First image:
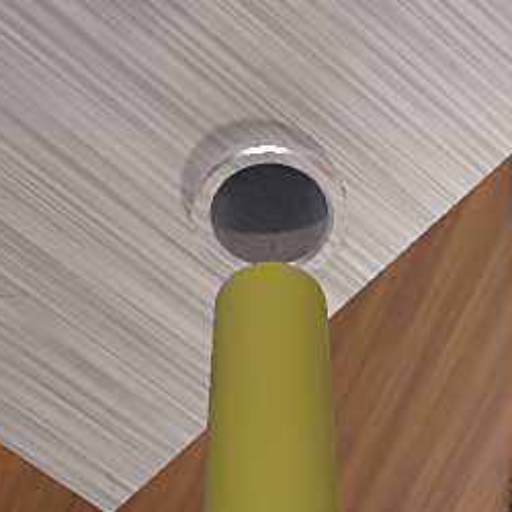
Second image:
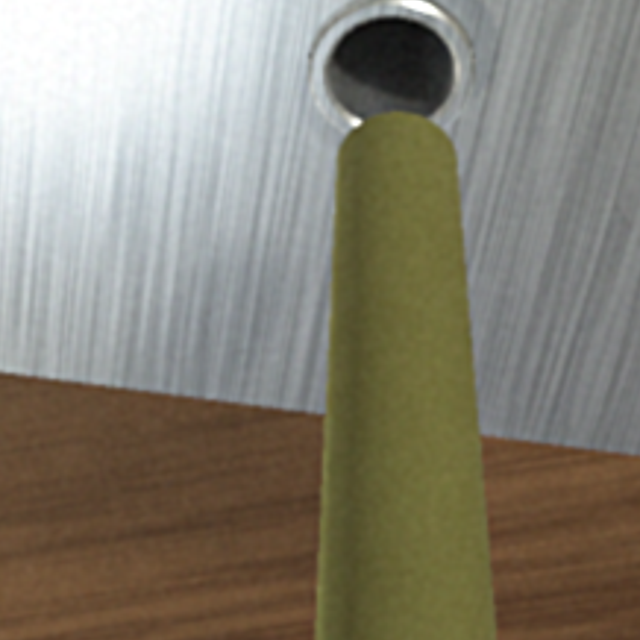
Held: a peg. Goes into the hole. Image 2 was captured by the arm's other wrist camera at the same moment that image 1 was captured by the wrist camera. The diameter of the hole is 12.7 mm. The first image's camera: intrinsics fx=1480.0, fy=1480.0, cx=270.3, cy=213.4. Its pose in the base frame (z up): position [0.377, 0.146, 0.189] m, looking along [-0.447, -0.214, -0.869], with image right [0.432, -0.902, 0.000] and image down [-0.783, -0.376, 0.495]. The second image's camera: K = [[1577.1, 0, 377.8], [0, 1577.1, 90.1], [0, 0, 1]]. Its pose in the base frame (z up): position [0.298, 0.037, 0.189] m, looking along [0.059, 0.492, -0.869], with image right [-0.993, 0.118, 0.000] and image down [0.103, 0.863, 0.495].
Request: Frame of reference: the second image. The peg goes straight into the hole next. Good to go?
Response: Yes. It's lined up and straight, so guide it straight in.
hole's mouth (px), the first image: (269, 218)
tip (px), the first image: (270, 309)
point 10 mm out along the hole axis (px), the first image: (269, 267)
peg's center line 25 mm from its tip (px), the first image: (270, 478)
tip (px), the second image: (396, 164)
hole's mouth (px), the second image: (391, 75)
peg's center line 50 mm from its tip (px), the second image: (405, 597)
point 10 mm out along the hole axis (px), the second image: (392, 128)
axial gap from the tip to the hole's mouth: 16.9 mm
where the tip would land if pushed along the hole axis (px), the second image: (395, 72)
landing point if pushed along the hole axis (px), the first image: (270, 221)
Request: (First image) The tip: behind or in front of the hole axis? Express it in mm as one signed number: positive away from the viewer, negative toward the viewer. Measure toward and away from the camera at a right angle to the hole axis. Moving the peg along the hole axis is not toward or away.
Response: 0.5
